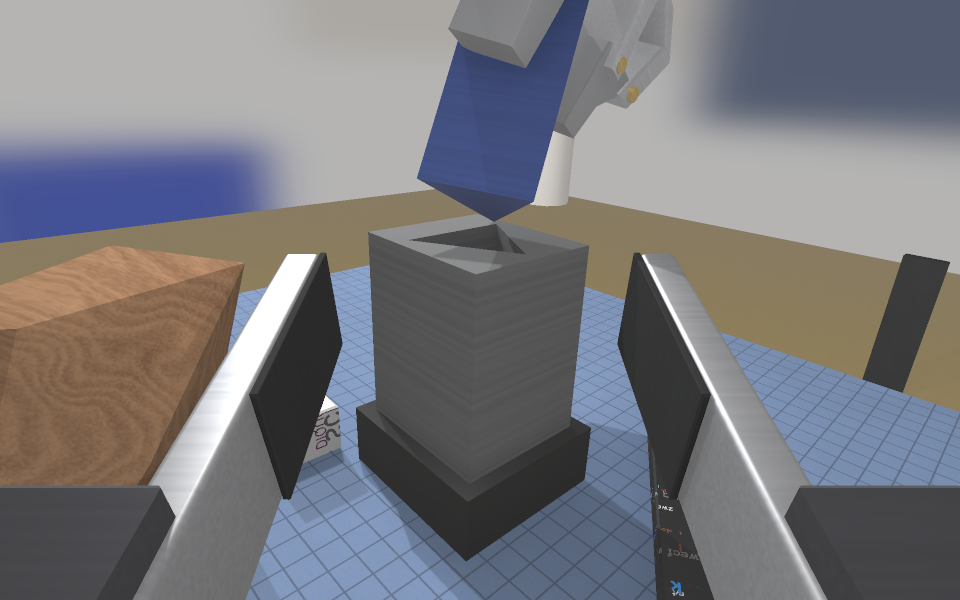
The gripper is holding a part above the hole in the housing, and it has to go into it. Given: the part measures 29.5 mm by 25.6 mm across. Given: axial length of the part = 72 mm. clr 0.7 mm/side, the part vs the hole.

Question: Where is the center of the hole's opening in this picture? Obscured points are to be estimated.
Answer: (476, 238)

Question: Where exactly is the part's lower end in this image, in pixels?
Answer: (481, 201)

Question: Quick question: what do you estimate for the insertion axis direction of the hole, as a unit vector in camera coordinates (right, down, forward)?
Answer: [-0.03, 0.93, 0.37]

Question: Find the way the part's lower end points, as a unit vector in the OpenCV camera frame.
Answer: [-0.27, 0.96, -0.10]

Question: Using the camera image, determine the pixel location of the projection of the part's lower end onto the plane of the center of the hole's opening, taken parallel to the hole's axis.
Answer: (479, 245)

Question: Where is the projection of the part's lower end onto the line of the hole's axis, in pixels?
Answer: (477, 196)

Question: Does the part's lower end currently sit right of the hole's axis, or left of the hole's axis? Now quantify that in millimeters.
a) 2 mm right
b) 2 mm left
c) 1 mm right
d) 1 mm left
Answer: c

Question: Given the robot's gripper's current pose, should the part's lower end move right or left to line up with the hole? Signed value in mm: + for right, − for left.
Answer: -1

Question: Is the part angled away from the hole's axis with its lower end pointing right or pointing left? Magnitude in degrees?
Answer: Left, 14°

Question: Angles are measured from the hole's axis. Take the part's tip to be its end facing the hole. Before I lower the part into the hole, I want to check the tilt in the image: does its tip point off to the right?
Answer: No

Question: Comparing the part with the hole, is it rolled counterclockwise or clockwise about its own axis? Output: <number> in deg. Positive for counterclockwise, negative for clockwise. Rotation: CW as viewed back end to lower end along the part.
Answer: +1

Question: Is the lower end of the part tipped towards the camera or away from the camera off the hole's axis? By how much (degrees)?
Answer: Towards, 27°

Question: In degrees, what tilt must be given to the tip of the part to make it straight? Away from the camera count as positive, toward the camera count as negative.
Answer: +27°

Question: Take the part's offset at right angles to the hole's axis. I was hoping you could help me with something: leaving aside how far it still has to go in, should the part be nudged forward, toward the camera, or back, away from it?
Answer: back
